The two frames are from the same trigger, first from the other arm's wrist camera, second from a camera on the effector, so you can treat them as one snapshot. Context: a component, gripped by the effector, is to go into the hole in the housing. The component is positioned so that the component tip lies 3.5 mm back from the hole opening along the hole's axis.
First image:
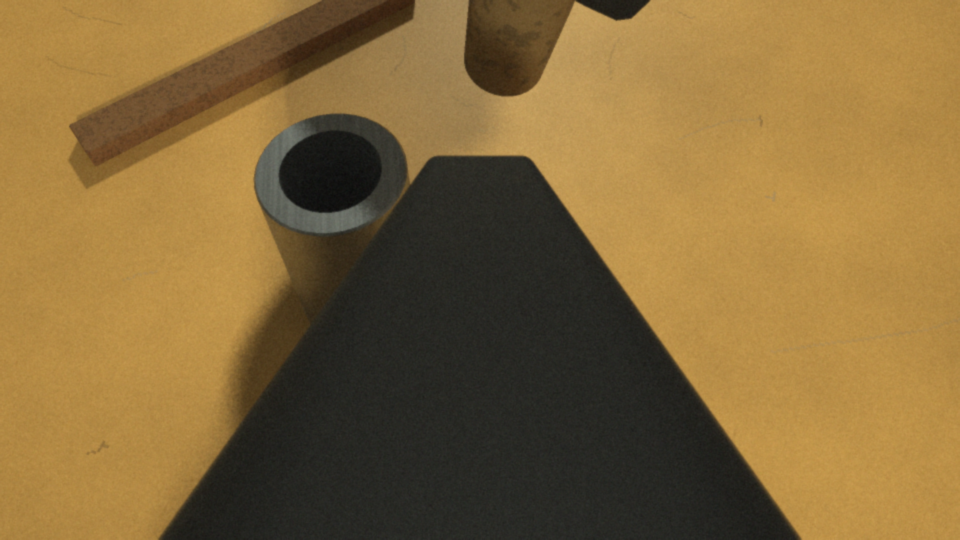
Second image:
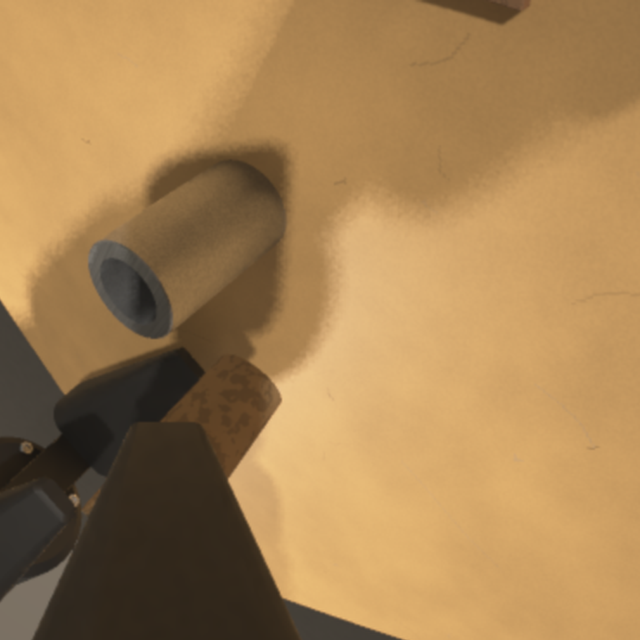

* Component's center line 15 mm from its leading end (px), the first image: (518, 6)
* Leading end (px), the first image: (503, 61)
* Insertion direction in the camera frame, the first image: [0.01, 0.51, 0.86]
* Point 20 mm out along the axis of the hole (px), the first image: (307, 85)
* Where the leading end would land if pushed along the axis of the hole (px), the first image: (503, 76)

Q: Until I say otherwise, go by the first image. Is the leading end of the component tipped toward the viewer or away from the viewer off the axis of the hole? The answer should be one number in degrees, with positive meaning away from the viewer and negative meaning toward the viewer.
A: 11

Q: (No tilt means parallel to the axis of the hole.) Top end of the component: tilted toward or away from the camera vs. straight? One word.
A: toward
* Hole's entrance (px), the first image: (330, 170)

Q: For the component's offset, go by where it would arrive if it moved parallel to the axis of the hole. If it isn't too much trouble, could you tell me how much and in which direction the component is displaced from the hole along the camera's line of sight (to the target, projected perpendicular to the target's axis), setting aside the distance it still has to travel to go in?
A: 17.1 mm away from the camera

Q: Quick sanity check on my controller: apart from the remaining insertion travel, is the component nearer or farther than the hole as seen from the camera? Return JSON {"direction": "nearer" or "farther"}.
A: {"direction": "farther"}
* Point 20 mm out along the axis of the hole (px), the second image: (59, 345)
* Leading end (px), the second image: (250, 380)
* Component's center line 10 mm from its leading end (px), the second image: (218, 420)

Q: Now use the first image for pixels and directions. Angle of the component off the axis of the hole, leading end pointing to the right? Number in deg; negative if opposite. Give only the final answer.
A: -7
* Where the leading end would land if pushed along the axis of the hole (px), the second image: (262, 369)
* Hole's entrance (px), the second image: (127, 292)

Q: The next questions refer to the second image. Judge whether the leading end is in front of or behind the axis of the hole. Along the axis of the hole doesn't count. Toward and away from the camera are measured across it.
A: In front

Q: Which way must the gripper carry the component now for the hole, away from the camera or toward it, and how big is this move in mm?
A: Away from the camera, 20.0 mm.

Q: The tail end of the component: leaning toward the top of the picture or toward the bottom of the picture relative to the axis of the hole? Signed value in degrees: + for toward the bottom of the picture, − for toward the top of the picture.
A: 8
